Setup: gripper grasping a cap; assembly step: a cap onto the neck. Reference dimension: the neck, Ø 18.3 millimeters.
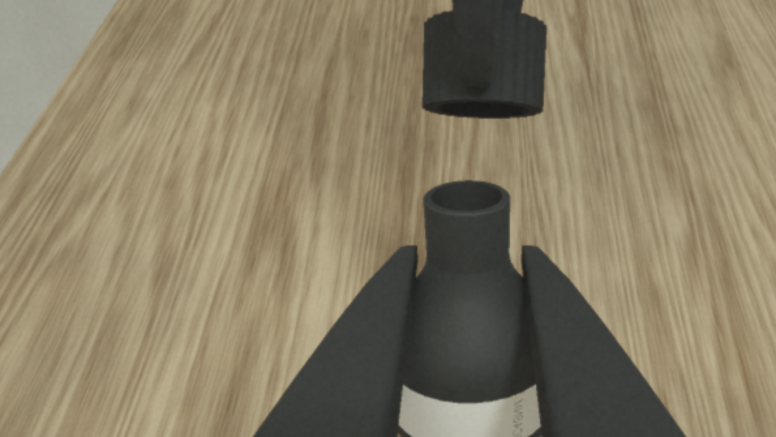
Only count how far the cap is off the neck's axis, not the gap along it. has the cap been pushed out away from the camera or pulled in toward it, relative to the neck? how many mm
pushed out away from the camera, 10 mm
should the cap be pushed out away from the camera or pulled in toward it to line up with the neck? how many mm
pulled in toward the camera, 10 mm
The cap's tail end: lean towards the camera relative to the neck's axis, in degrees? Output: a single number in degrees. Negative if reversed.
-23.7
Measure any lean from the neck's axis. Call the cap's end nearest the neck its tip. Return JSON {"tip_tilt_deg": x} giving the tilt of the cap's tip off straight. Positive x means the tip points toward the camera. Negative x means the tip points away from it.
{"tip_tilt_deg": 23.7}
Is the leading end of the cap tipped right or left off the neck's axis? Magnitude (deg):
Left, 2.8°
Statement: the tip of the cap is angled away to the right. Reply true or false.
false
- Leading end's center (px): [482, 110]
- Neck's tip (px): [466, 195]
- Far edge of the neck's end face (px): [467, 179]
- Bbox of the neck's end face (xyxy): [423, 179, 510, 214]
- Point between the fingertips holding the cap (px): [489, 70]
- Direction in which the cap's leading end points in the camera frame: [-0.03, 0.99, 0.11]
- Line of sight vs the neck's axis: 66.9°
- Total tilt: 23.9°
